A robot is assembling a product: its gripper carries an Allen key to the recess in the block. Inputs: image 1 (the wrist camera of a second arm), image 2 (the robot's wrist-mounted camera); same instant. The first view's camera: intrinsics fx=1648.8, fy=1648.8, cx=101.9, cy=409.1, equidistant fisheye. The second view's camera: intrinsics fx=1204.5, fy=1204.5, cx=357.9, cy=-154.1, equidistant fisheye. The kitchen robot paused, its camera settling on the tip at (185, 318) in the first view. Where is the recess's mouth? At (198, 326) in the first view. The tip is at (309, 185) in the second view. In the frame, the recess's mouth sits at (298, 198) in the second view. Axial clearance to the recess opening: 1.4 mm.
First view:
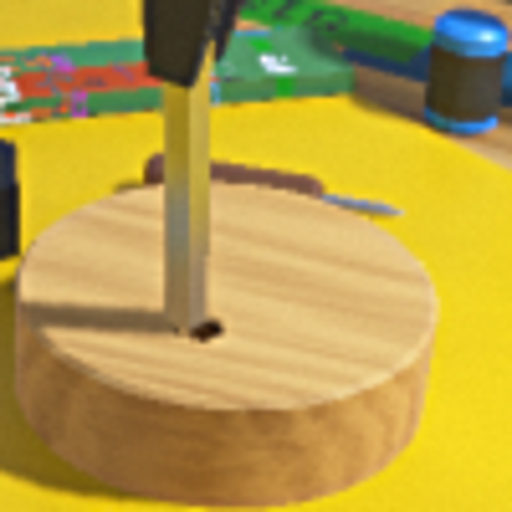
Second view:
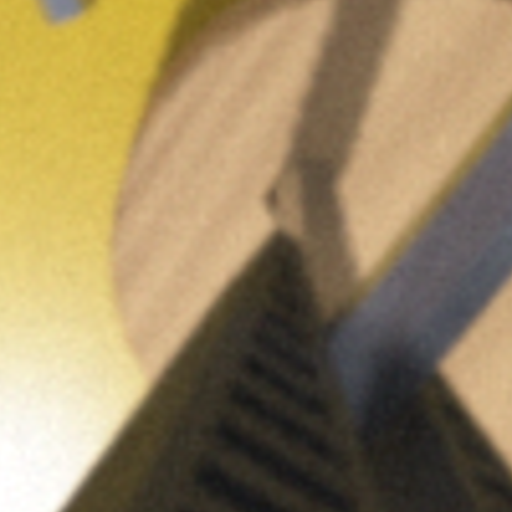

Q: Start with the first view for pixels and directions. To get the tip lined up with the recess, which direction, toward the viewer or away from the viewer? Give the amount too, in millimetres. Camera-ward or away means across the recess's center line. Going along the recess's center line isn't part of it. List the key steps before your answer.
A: The first view: tip at (185, 318), recess at (198, 326)
The second view: tip at (309, 185), recess at (298, 198)
Let g be the gap along the axis, d the offset away from the first view's camera, and s the offset to the right in the first view
s ≈ -2.8 mm
In the first view it looks 1.5 mm out along the axis: 0.84 g + 0.55 d = 1.5
In the second view it looks 2.0 mm across the axis (right is positive): 0.86 d - 0.51 s = 2.0
Solving: g = 1.4 mm, d = 0.7 mm
=> toward, 0.7 mm
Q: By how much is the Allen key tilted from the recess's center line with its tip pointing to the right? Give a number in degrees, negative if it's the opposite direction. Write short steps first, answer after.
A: Tip at (185, 318)
50 mm back along its center line: (186, 101)
If it were straight, that would be at (197, 93)
The difference has a component of 10.1 px to the left
At about 5.38 px/mm, that's 10.1 / 5.38 = 1.9 mm
Its rear end leans asin(1.9 / 50) = 2° that way, so its tip points to the right
=> 2
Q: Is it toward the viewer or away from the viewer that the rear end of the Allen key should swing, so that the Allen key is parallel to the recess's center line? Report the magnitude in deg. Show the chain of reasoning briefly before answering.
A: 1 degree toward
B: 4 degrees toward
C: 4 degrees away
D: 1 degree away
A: If it were straight, the Allen key would be seen about 57° from end-on
It's seen about 53° from end-on
Its rear end leans 57 - 53 = 4° toward the viewer, so its tip points away from the viewer
=> C
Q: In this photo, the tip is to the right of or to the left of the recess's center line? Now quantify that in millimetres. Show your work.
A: Tip at (185, 318), recess at (198, 326)
Gap along the axis ≈ 1.4 mm
Pushed straight in, it lands at (184, 323)
Its miss has a component of 13.7 px to the left
Scale that way ≈ 4.93 px/mm
Offset = 13.7 / 4.93 = 2.8 mm
=> left, 2.8 mm
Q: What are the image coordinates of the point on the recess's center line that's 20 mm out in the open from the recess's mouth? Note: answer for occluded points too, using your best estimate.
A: (203, 241)
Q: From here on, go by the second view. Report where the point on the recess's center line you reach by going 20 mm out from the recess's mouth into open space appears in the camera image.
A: (308, 238)
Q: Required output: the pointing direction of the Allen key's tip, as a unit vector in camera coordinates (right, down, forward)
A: [-0.06, 0.06, 1.00]
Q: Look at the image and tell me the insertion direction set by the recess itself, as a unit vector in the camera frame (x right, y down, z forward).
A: [-0.12, 0.01, 0.99]
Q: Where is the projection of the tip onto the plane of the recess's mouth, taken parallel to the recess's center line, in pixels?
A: (308, 182)
